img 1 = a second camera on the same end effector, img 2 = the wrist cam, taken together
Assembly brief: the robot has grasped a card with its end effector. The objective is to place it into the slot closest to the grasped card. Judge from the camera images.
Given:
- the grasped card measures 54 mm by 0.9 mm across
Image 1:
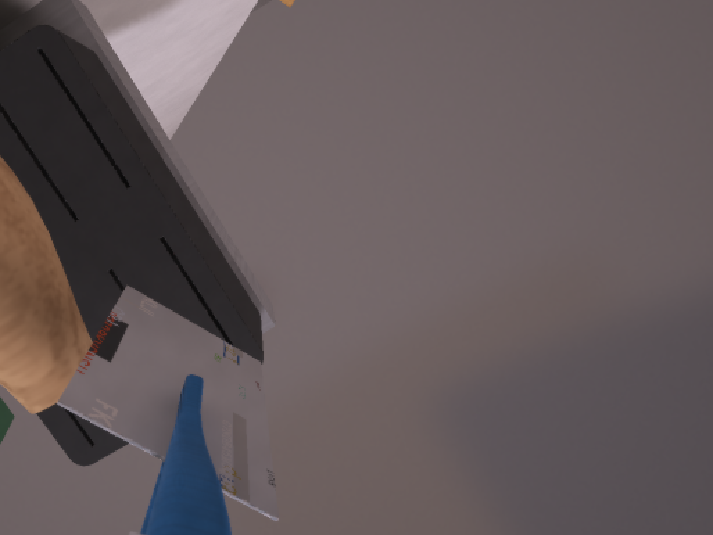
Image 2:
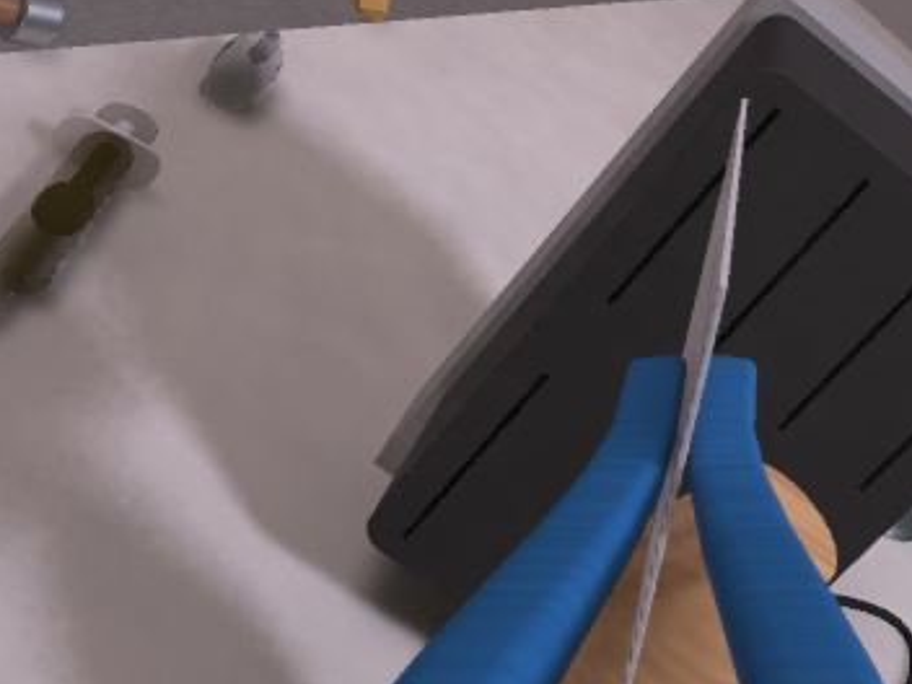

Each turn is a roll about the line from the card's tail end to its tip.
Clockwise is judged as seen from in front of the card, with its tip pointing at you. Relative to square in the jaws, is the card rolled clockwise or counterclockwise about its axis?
counterclockwise
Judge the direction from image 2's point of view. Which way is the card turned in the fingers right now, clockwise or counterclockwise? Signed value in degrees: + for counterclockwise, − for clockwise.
-13
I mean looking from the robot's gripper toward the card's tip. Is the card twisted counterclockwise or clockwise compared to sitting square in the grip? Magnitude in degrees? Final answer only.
clockwise, 13 deg
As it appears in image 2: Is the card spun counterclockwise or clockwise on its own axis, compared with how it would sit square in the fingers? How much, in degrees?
clockwise, 13 deg
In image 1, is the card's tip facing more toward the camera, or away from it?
away
